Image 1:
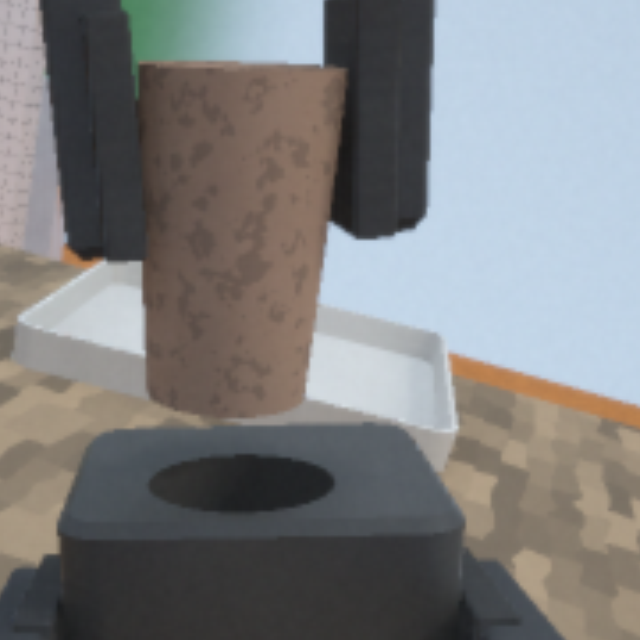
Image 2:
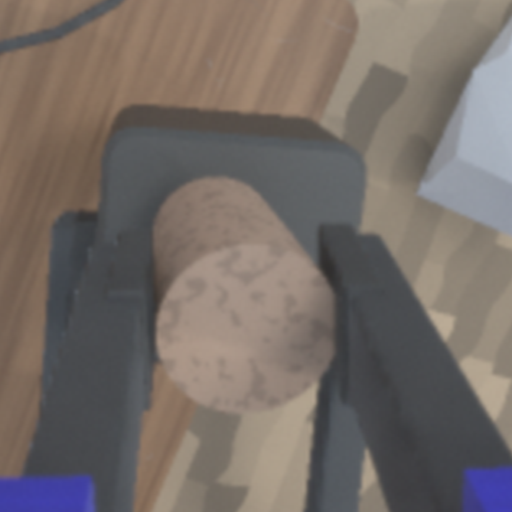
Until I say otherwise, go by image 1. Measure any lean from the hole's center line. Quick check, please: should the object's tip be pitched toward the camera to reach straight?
Yes

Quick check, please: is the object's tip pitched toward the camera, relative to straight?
No

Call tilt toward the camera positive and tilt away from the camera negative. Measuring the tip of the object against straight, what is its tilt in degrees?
-5°

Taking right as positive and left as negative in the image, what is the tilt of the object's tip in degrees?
-4°

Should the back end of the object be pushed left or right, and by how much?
Left, 4°

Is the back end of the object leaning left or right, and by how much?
Right, 4°

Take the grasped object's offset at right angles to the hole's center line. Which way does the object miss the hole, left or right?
left

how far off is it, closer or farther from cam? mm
farther, 12.7 mm

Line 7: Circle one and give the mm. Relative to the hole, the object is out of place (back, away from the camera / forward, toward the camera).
Back, away from the camera, 12.7 mm
